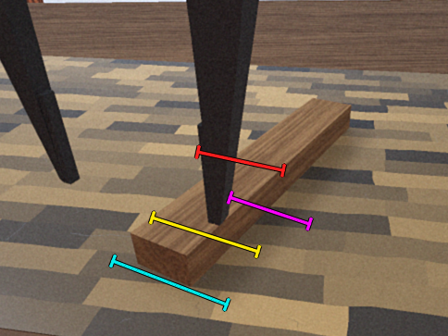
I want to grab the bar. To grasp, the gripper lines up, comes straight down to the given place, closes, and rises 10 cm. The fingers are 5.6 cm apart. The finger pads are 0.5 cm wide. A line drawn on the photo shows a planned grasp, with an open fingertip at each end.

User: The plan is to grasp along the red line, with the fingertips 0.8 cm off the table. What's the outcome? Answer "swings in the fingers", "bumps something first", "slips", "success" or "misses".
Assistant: bumps something first
